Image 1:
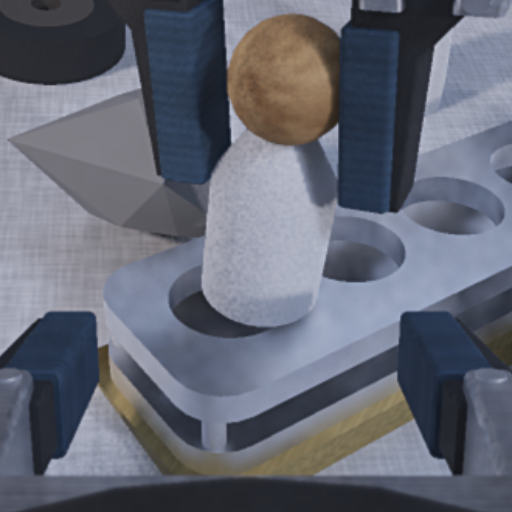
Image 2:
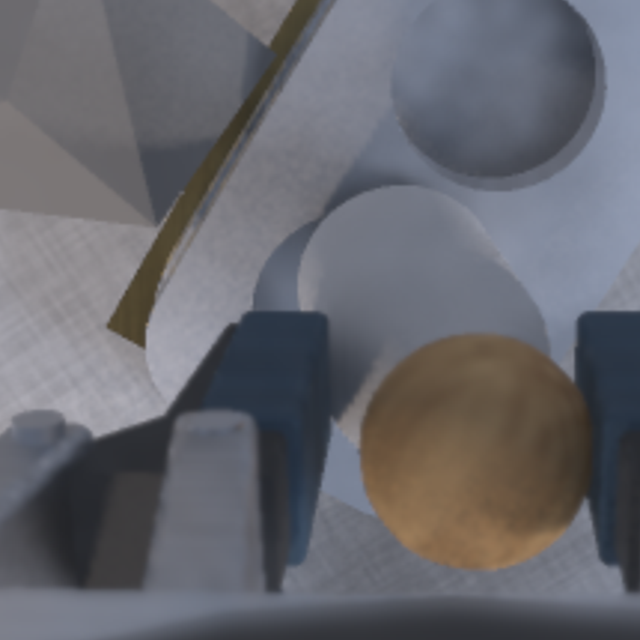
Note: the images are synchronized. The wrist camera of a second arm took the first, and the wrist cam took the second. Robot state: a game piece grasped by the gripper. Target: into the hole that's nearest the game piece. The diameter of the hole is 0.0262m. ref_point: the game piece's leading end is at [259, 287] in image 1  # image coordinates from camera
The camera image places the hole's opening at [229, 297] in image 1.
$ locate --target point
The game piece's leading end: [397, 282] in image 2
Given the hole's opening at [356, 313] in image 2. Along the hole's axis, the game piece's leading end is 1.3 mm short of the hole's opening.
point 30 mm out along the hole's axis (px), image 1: [232, 175]
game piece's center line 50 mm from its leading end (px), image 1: [291, 75]
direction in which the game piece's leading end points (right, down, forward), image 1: [-0.10, 0.71, 0.70]
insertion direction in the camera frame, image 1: [-0.03, 0.76, 0.65]
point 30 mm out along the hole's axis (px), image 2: [366, 401]
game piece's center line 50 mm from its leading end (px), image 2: [479, 455]
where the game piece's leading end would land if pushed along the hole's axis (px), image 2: [397, 279]
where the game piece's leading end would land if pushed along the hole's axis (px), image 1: [259, 292]
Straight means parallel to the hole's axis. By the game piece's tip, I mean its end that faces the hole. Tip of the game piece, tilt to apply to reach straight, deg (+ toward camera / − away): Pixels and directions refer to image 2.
-3°
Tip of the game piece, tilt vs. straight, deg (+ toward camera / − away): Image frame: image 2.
3°
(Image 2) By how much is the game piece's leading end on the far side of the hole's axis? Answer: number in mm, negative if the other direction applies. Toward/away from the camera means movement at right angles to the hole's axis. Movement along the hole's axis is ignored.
-3.6
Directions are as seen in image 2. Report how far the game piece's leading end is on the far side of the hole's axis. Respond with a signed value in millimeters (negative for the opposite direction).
-3.6
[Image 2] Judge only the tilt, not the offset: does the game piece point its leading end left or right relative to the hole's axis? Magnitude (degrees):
left, 5°
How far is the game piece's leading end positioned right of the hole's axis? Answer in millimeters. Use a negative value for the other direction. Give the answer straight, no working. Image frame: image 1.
6.3
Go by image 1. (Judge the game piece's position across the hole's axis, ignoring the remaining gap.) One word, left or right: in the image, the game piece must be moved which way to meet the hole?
left
